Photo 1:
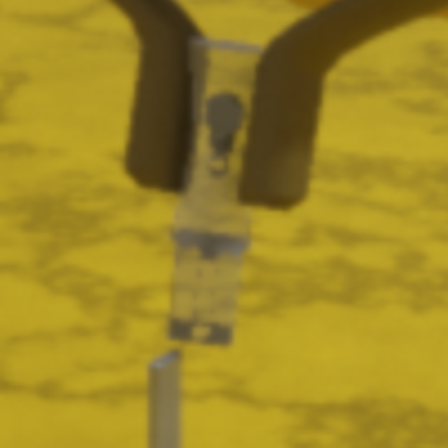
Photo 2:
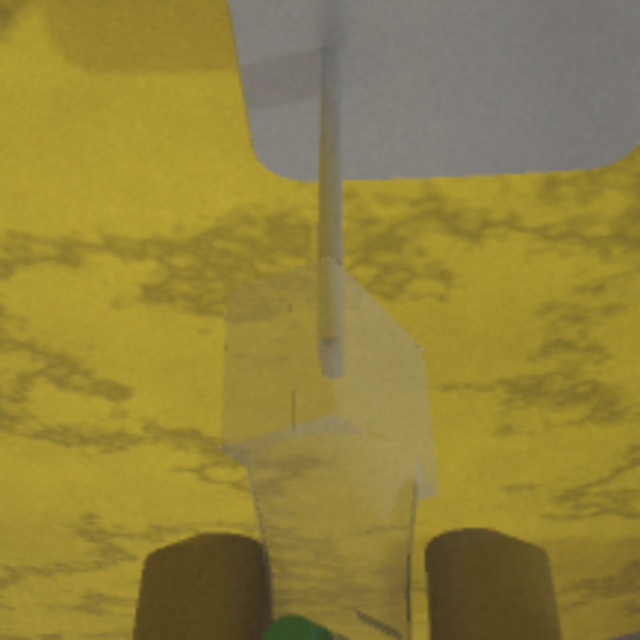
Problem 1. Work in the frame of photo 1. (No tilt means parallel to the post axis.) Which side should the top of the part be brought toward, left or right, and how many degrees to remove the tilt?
Left, 5°
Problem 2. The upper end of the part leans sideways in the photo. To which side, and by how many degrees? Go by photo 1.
Right, 5°
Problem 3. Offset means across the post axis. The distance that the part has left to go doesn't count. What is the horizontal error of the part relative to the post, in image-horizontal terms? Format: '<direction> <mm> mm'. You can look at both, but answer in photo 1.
right 4.5 mm
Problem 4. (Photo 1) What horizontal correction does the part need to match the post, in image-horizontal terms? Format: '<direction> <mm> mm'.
left 4.5 mm
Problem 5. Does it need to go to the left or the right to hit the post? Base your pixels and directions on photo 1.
left
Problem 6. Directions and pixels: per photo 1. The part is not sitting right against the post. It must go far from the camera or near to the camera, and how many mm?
Near to the camera, by 7.3 mm.
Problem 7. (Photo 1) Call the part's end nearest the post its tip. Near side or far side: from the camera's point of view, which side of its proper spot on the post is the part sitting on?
Far side
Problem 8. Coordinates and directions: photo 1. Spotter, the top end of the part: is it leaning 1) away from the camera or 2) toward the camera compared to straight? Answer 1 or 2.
1
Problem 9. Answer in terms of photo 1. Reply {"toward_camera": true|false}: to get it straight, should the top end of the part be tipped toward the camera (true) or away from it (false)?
{"toward_camera": true}
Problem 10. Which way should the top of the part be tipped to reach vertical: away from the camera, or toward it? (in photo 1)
toward
